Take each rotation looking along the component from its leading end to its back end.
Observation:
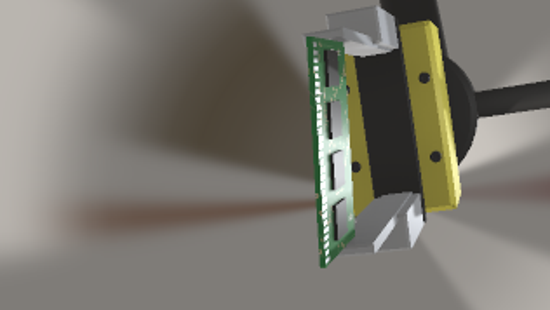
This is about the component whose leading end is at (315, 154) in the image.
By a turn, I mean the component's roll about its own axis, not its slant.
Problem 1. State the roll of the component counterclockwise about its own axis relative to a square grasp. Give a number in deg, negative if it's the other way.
-5
